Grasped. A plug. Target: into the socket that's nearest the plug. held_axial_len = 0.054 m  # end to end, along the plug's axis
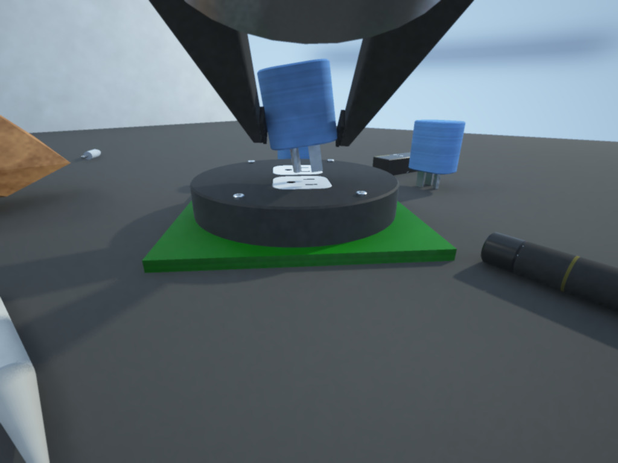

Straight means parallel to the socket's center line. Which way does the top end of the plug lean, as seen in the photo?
Left
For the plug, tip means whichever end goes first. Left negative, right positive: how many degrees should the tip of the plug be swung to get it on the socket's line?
-9°
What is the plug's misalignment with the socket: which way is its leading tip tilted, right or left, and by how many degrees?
Right, 9 degrees
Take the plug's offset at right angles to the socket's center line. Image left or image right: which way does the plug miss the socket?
Image right
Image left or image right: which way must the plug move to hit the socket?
Image left
